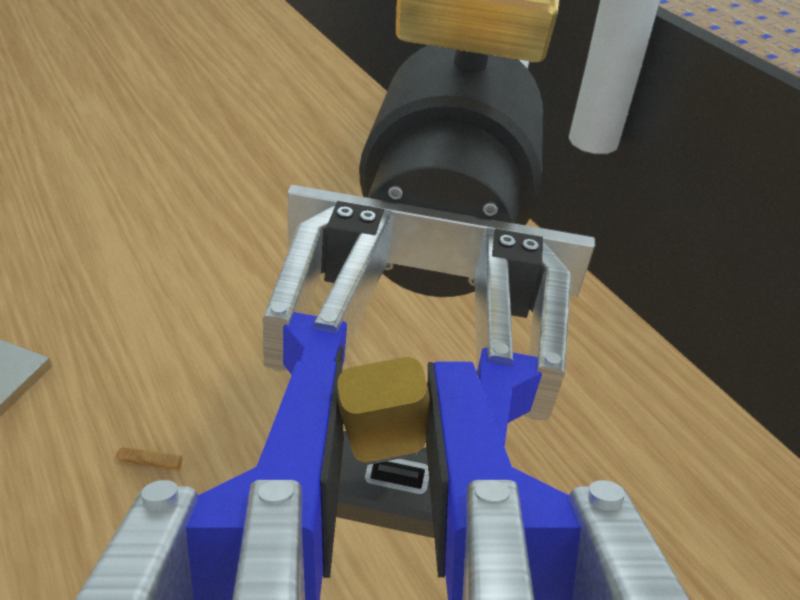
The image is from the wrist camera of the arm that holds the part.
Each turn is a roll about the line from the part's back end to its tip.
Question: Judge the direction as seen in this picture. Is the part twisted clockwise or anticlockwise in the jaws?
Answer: Anticlockwise
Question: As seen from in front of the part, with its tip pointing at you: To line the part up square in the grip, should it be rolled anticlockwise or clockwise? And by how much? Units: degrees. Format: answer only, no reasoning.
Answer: 10.9° anticlockwise
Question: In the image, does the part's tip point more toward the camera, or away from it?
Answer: Away
